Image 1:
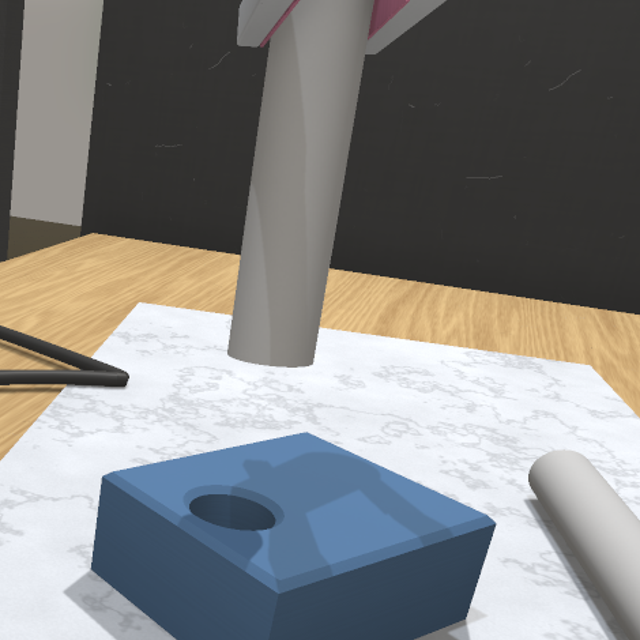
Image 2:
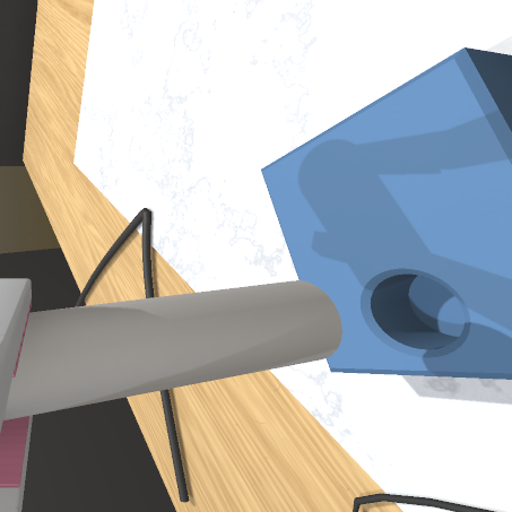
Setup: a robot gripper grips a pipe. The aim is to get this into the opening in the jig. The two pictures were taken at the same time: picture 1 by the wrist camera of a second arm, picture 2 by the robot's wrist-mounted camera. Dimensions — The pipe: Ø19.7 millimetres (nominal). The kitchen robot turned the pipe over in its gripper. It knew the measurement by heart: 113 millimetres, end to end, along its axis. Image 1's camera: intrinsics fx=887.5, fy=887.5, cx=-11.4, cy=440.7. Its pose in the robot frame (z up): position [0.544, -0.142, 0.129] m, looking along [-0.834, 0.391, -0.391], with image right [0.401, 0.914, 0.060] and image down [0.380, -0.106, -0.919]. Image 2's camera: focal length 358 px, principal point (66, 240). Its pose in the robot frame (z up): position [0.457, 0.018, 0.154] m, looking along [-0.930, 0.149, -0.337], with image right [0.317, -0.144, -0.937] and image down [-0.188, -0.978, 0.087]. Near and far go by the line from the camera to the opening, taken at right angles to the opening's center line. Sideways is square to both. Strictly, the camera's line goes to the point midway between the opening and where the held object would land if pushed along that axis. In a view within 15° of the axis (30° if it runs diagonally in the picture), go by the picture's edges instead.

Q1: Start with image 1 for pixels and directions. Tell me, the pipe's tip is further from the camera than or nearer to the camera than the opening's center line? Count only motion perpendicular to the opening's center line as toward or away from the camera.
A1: Further

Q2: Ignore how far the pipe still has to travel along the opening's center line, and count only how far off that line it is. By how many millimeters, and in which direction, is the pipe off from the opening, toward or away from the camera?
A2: 4 mm away from the camera

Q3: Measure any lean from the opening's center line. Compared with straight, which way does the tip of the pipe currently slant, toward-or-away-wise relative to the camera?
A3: Toward the camera

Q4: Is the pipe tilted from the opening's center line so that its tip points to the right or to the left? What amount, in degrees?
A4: Right, 2°

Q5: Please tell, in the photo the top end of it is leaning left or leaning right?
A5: left
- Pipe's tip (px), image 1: (269, 358)
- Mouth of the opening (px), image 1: (233, 506)
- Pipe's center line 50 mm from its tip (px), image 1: (303, 135)
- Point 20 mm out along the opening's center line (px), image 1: (246, 432)
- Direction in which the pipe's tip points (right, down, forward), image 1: [-0.05, 0.95, 0.30]
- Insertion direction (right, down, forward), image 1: [-0.06, 0.92, 0.39]
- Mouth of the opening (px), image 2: (409, 312)
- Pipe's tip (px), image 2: (303, 319)
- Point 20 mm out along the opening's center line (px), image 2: (362, 324)
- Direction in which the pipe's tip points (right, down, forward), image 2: [0.97, -0.07, 0.25]
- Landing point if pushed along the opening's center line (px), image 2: (398, 298)
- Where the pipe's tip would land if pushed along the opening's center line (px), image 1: (242, 501)

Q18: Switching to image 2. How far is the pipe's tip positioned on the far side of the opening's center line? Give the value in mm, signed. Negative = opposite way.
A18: 1
